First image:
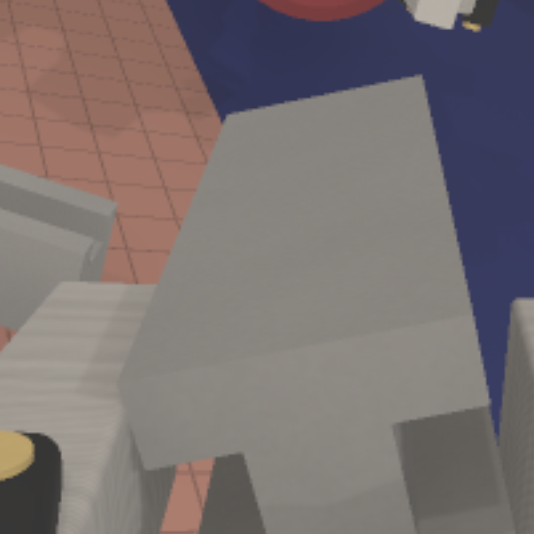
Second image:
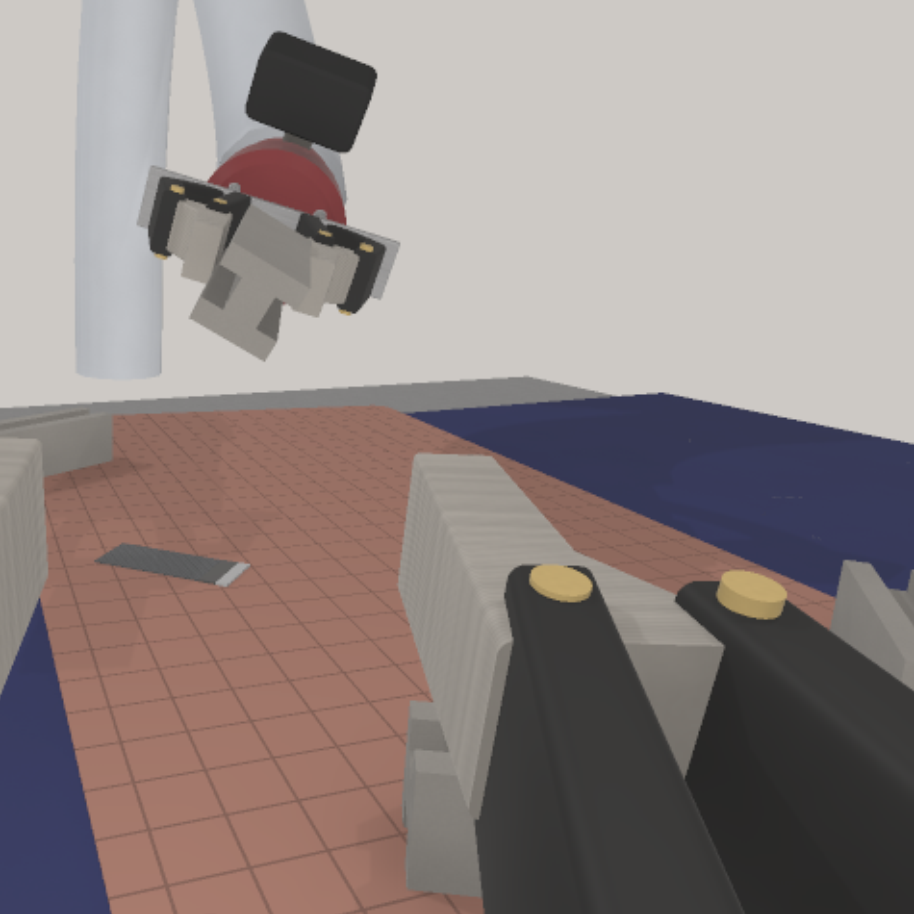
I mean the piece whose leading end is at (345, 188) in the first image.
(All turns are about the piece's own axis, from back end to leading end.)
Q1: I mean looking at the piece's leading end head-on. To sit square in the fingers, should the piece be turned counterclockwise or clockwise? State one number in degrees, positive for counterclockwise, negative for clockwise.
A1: 14
